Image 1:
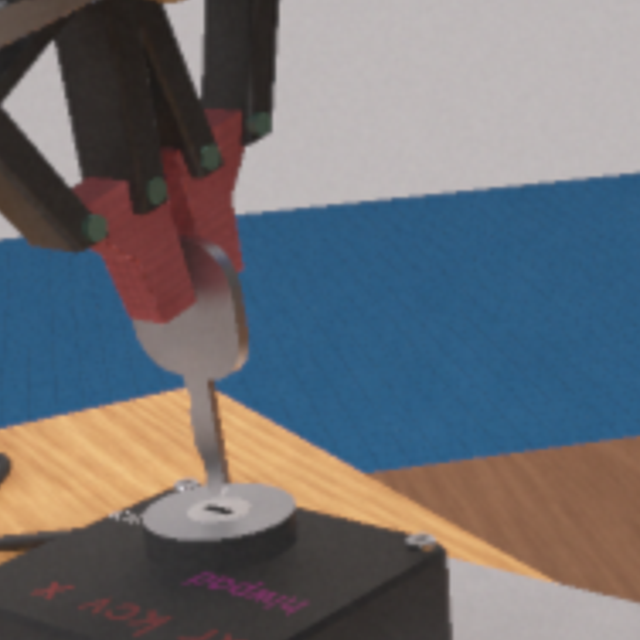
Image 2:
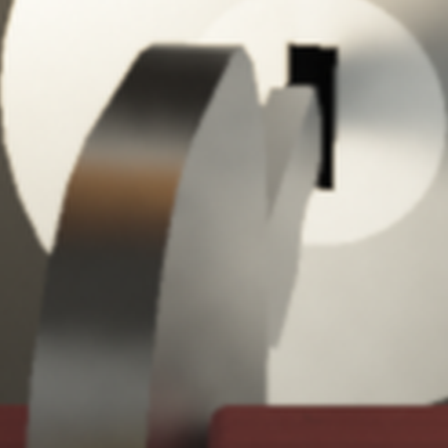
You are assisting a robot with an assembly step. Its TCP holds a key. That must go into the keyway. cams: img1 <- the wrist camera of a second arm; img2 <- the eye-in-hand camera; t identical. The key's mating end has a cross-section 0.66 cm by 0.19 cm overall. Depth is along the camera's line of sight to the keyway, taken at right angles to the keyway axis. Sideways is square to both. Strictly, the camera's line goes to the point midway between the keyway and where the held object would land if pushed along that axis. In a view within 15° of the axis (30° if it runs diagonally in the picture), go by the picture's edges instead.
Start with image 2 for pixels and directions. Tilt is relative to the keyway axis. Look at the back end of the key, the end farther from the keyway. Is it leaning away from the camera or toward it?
Toward it

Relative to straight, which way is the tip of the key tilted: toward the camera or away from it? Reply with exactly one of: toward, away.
away

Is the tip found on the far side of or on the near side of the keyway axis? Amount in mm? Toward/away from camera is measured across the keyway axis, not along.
0.1 mm to the far side

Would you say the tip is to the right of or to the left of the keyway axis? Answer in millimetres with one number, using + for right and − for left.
0.1

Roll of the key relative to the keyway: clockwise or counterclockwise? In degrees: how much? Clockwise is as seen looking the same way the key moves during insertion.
1.1° counterclockwise

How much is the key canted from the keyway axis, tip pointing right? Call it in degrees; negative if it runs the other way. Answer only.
-4.0

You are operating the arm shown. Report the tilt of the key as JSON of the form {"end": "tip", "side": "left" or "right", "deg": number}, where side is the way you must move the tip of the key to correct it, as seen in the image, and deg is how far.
{"end": "tip", "side": "right", "deg": 4.0}

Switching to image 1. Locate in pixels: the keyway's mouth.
[219, 510]

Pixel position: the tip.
[217, 495]

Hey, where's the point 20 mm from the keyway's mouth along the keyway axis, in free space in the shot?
[209, 413]

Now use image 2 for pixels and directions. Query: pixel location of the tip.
[298, 138]

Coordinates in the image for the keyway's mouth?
[310, 116]

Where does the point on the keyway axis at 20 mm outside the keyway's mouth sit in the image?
[218, 267]

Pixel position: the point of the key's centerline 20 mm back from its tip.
[246, 296]

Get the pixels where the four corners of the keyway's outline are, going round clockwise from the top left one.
[285, 41], [338, 45], [335, 191], [283, 187]

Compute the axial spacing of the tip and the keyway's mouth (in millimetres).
3.1

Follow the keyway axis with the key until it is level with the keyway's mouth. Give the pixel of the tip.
[311, 118]

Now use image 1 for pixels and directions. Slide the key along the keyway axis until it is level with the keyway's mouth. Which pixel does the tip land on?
[218, 510]

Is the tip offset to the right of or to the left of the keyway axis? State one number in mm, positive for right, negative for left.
-0.1
